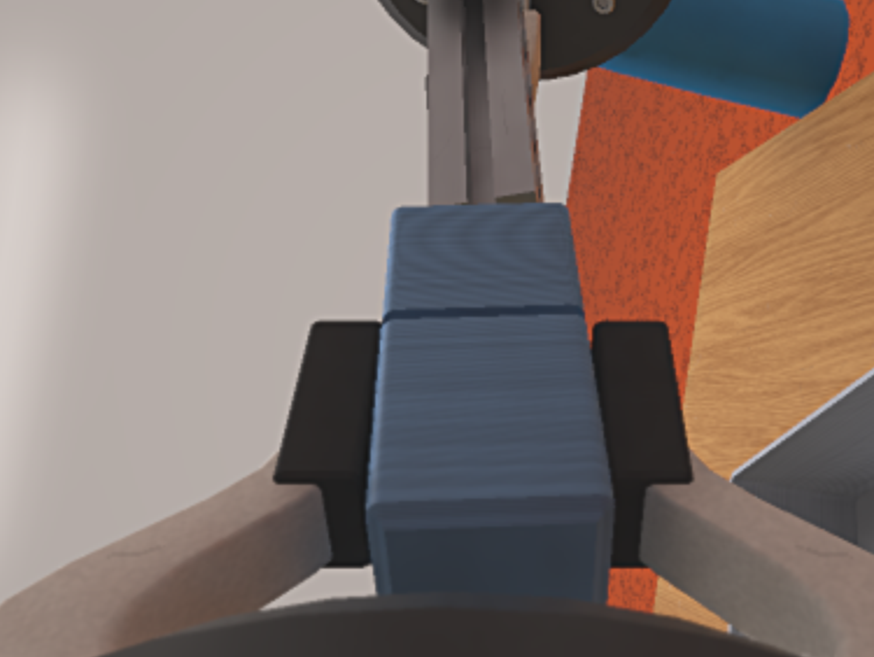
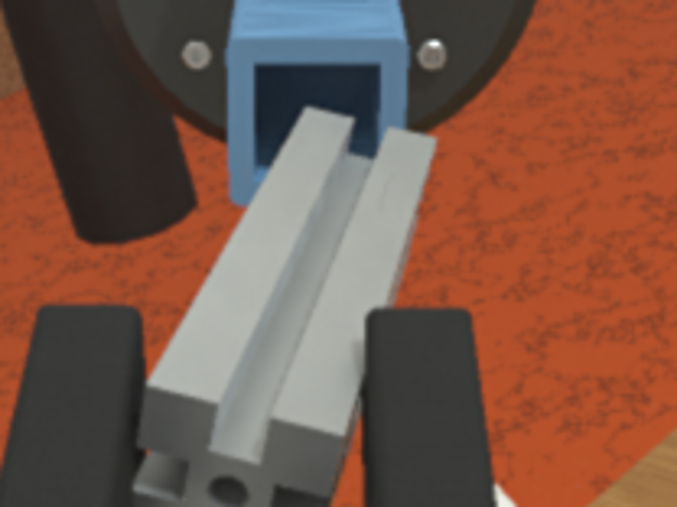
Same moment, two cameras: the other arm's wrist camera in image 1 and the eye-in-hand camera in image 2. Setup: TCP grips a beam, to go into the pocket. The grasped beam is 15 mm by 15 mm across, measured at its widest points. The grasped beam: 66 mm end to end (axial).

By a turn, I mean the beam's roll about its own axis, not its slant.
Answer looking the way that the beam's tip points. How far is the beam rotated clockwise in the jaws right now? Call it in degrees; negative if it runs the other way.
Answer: +10
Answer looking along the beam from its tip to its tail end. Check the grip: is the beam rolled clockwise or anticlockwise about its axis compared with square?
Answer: Anticlockwise
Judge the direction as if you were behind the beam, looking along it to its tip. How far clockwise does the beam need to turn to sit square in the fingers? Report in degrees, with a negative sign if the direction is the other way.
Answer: -10
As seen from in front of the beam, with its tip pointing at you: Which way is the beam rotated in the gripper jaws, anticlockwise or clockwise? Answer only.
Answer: Anticlockwise
